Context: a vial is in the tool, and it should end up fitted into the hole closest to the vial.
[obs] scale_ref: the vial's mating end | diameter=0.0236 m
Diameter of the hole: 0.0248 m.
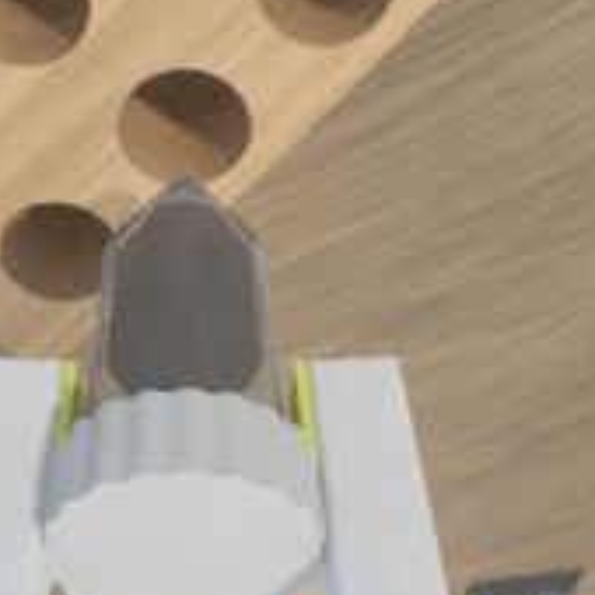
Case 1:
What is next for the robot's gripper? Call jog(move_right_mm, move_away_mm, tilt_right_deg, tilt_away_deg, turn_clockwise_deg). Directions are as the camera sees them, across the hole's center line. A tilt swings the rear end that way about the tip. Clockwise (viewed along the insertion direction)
jog(0.0, -0.2, 0, 0, 0)
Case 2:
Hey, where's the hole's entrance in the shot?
(184, 129)
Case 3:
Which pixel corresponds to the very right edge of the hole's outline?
(251, 129)
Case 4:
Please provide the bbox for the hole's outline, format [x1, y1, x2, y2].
[116, 68, 251, 186]
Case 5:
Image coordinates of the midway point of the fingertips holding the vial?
(185, 386)
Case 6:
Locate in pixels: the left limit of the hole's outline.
(116, 129)
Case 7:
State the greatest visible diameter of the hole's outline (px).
135 px
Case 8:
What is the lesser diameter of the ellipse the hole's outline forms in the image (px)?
117 px
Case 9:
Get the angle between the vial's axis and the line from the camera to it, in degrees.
32°
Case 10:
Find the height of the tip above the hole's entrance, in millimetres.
21 mm
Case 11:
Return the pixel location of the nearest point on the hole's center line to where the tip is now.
(184, 191)
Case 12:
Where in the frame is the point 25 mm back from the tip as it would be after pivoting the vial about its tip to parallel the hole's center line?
(184, 284)
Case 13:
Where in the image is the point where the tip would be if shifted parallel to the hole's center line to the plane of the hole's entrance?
(184, 130)
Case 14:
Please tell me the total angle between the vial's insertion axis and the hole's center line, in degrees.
0°
